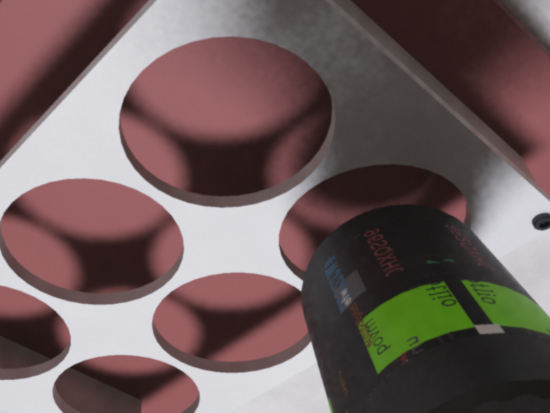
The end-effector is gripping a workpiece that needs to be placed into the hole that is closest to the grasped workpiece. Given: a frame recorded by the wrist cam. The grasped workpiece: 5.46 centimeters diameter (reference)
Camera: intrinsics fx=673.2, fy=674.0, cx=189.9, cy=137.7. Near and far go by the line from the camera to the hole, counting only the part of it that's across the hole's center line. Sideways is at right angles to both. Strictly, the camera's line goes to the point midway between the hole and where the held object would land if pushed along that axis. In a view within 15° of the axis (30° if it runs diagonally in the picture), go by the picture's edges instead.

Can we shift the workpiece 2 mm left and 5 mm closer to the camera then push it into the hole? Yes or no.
No. Tilt the workpiece's rear end 7° left and 19° farther from the camera, pivoting on its leading end. Then make that move, and guide it straight in.

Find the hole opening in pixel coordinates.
(373, 235)

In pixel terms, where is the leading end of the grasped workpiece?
(394, 288)

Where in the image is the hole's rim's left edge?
(281, 257)

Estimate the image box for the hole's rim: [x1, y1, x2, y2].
[279, 164, 471, 295]

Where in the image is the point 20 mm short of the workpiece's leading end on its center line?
(416, 328)

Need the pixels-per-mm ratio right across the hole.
3.4

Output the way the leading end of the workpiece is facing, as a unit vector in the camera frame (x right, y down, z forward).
[0.00, -0.31, 0.95]

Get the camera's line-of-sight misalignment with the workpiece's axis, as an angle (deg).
35

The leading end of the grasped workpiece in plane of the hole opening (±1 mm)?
no

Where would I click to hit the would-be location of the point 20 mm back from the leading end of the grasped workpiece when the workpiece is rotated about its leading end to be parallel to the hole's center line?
(411, 348)

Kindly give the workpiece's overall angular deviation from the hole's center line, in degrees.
21
